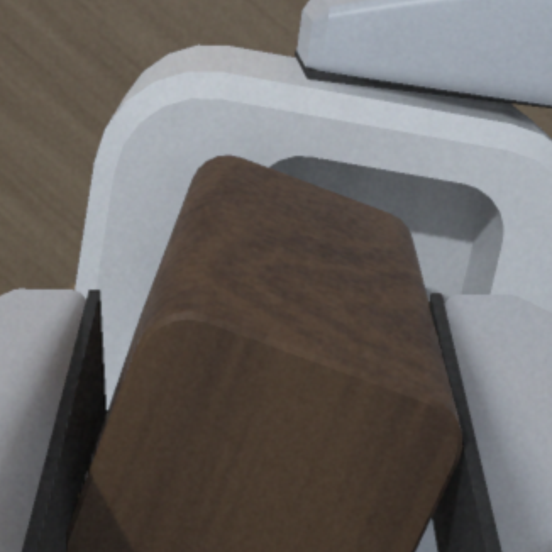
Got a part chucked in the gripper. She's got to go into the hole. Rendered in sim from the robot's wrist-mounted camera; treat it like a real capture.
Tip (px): (273, 287)
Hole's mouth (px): (361, 291)
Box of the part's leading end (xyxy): [128, 142, 425, 423]
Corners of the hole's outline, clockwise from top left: (258, 147), (514, 192), (458, 428), (214, 387)
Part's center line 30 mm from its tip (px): (258, 494)
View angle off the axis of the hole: 19 deg
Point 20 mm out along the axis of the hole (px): (386, 399)
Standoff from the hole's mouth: 2.4 mm
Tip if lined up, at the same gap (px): (363, 302)
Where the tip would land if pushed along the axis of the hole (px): (273, 277)
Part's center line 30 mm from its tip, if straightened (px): (279, 477)

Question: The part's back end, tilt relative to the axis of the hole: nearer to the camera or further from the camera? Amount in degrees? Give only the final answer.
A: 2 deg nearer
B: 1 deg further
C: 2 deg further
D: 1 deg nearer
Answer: C

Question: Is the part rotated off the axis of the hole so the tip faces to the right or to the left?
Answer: Right

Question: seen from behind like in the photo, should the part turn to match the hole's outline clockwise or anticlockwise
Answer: anticlockwise

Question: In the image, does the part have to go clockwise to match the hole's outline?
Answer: No.

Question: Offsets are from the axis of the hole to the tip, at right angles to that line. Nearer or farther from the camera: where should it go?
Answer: farther

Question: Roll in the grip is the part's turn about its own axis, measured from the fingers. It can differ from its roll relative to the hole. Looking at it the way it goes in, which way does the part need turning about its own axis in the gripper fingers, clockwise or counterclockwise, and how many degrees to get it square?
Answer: 20° counterclockwise
